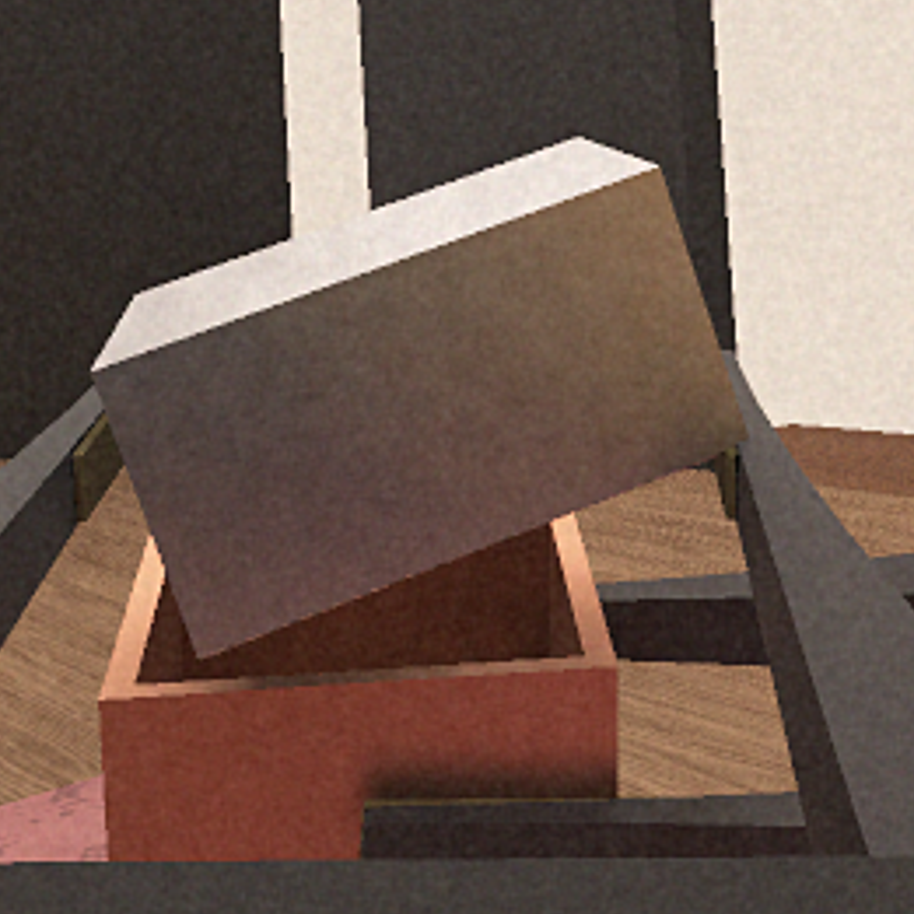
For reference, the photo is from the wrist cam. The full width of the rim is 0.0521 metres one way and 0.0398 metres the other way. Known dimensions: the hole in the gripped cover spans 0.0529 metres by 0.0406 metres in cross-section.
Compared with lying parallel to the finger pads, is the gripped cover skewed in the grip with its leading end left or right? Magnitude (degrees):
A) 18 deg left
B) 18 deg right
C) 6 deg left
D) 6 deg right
B

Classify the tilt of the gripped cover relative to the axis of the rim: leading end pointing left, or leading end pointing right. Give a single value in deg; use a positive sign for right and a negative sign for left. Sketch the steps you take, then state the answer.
Leading end at [459, 486]
20 mm back along its center line: [400, 319]
If it were straight, that would be at [456, 314]
The difference has a component of 56.4 px left
At about 9.14 px/mm, that's 56.4 / 9.14 = 6.2 mm
Its back end leans asin(6.2 / 20) = 18° that way, so its leading end points right
Answer: 18

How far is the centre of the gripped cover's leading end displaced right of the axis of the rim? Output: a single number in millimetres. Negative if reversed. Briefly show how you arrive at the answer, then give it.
Leading end at [459, 486], rim at [364, 590]
Gap along the axis ≈ 12.6 mm
Pushed straight on, it lands at [460, 591]
Its miss has a component of 96.1 px right
Scale that way ≈ 8.89 px/mm
Offset = 96.1 / 8.89 = 10.8 mm
Answer: 10.8

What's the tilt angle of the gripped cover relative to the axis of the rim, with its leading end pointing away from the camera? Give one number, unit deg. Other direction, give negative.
-6

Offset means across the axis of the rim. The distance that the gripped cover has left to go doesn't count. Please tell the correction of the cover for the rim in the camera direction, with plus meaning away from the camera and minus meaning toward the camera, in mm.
+1.3 mm

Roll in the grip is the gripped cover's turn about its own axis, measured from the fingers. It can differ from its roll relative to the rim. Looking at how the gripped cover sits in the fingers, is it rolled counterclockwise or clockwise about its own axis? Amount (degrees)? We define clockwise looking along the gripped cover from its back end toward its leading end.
counterclockwise, 10 deg

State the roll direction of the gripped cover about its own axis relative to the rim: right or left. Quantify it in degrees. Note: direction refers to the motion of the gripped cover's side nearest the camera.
right, 4 deg
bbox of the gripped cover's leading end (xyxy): [199, 355, 751, 661]
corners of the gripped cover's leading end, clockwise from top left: [219, 520], [652, 355], [751, 444], [199, 661]
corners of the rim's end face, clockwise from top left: [152, 527], [571, 505], [618, 666], [98, 699]
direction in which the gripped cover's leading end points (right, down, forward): [0.32, 0.94, 0.11]
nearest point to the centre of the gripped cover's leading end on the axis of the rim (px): [361, 485]
